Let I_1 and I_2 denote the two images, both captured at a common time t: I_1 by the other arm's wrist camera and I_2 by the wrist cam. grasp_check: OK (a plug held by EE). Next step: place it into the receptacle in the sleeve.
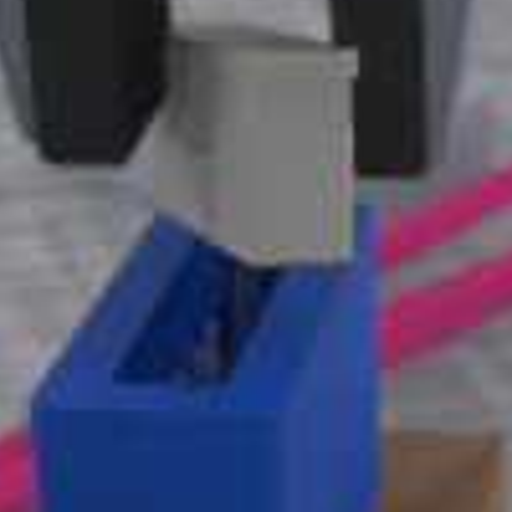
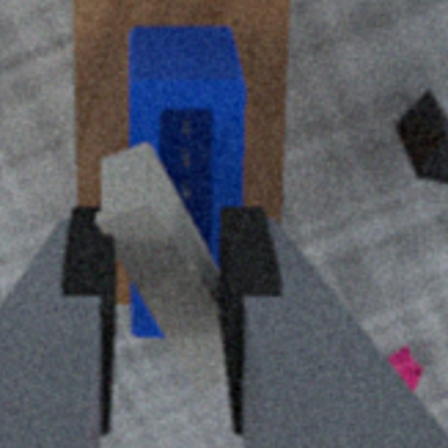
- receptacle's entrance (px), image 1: (217, 294)
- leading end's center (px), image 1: (248, 233)
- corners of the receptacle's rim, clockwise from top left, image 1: (211, 216), (310, 219), (224, 387), (107, 383)
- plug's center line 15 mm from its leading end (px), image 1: (243, 53)
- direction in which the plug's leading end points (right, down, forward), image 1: [-0.01, 0.98, 0.20]
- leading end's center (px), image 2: (171, 233)
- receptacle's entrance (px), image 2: (186, 214)
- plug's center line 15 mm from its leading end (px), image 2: (176, 296)
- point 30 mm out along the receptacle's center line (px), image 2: (194, 310)
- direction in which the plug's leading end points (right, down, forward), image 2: [-0.03, -0.51, 0.86]
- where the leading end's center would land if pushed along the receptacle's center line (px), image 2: (170, 218)
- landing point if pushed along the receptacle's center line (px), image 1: (251, 292)
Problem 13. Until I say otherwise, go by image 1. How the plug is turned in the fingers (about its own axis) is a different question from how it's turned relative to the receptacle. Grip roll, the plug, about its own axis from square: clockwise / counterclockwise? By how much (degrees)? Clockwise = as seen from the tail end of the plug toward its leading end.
counterclockwise, 23°
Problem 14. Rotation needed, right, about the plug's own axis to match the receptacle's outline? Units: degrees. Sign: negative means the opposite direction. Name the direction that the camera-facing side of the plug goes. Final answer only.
-24
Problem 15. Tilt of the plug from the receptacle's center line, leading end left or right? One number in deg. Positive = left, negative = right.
1
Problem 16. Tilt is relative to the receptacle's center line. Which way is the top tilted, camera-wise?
Away from the camera.
